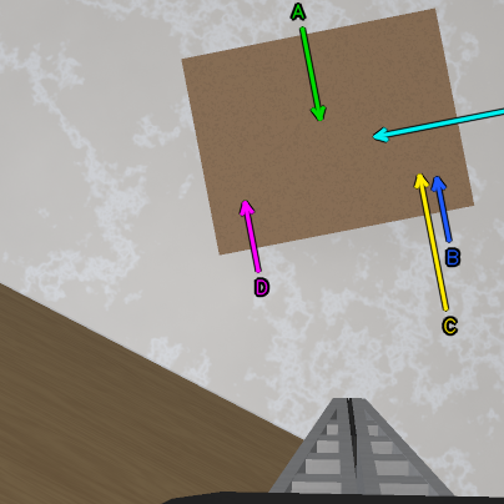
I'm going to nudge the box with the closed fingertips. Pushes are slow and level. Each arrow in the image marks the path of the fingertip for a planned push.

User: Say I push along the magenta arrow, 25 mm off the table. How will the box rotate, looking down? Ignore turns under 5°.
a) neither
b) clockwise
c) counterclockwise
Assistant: b

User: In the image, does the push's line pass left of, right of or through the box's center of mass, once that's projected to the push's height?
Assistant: Left of it

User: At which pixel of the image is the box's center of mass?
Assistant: (326, 146)

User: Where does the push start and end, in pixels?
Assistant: From (258, 270) to (245, 203)
